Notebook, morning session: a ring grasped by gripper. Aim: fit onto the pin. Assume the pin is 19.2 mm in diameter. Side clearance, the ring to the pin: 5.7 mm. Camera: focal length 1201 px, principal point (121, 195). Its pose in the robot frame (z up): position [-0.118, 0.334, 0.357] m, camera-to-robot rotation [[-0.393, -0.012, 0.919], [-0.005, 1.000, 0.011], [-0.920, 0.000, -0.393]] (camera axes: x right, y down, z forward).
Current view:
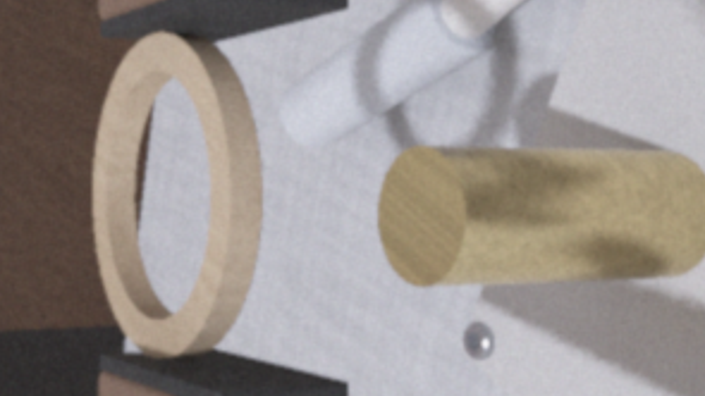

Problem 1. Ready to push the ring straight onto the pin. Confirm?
Yes. It's lined up and straight, so guide it straight on.

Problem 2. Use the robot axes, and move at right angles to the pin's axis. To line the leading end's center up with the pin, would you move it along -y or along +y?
+y

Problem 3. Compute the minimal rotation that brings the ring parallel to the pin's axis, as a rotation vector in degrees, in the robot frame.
[0, 0, 0]

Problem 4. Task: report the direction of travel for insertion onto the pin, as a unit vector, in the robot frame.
[0.00, 0.00, -1.00]

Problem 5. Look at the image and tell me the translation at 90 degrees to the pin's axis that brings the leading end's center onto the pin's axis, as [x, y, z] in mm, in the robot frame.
[-1.1, 2.8, 0.0]

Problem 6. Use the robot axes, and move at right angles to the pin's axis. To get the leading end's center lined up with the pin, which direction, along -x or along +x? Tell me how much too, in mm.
1.1 mm -x
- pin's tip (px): (419, 216)
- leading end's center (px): (183, 195)
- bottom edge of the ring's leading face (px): (184, 355)
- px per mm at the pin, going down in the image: 7.4
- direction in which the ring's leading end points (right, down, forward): [0.92, 0.00, 0.39]
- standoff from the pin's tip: 35.0 mm
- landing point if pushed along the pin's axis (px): (414, 195)
